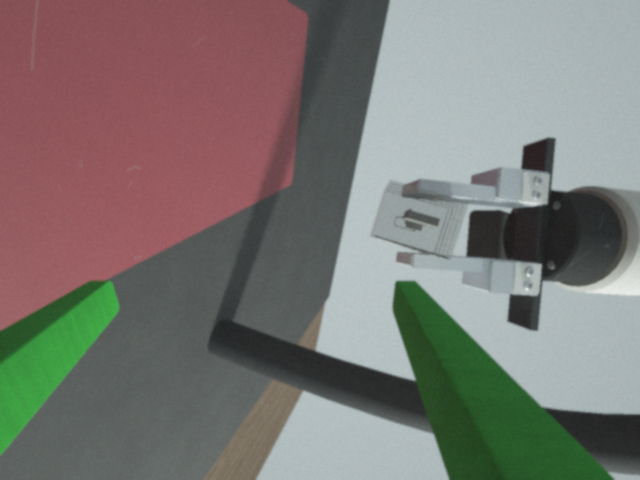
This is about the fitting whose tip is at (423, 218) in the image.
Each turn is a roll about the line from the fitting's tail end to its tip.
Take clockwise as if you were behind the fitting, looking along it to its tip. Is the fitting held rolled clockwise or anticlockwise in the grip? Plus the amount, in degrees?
anticlockwise, 12 deg

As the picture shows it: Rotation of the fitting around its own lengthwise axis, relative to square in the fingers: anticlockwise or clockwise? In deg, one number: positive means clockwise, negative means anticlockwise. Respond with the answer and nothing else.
12

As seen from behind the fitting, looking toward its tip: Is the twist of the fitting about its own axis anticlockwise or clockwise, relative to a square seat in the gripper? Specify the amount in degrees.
anticlockwise, 12 deg

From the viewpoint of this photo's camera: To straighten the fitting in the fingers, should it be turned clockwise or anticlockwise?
anticlockwise
